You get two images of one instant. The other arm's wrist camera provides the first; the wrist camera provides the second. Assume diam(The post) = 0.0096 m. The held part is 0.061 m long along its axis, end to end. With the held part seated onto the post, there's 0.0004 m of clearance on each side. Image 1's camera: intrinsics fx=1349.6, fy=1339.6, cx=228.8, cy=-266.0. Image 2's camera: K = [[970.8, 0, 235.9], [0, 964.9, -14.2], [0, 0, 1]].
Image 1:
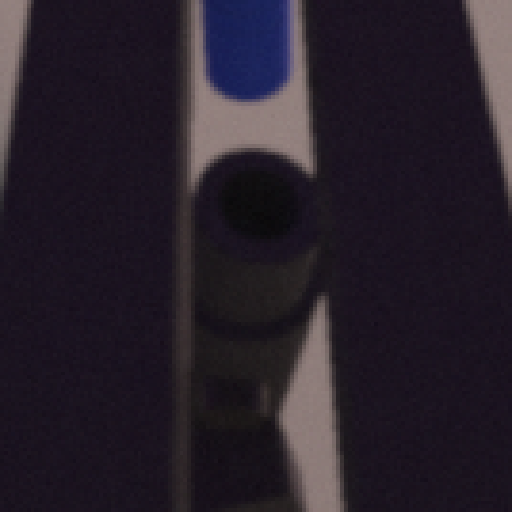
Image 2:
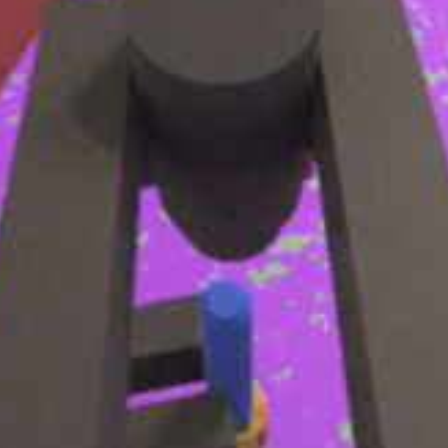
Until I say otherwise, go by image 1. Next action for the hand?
Swing the held part's rear end 10° to the right, pivoting on its leading end. Shift the held part 0.08 cm to the left and 0.18 cm toward the viewer. Then push it straight on.
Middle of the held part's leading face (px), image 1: (260, 203)
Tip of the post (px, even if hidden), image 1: (248, 75)
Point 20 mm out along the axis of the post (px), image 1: (252, 180)
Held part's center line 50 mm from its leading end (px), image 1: (204, 404)
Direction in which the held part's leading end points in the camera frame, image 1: [0.15, -0.79, -0.59]
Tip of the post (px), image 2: (225, 300)
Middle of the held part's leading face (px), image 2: (231, 210)
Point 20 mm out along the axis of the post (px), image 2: (222, 242)
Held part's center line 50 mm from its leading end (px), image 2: (224, 49)
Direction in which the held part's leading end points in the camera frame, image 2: [0.01, 0.56, 0.83]
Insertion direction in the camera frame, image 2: [0.02, 0.71, 0.71]
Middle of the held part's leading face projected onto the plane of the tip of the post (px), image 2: (234, 294)
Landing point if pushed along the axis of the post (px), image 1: (255, 62)
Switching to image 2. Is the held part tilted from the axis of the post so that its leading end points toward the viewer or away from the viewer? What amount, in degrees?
Away, 11°
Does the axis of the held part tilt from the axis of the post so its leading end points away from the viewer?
Yes
